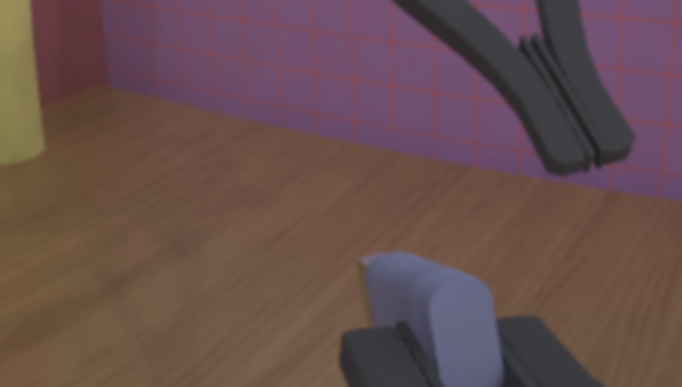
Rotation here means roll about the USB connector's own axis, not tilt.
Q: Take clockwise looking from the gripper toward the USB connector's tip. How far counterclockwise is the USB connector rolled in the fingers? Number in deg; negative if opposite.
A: 11
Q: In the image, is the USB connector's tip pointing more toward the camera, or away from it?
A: Away
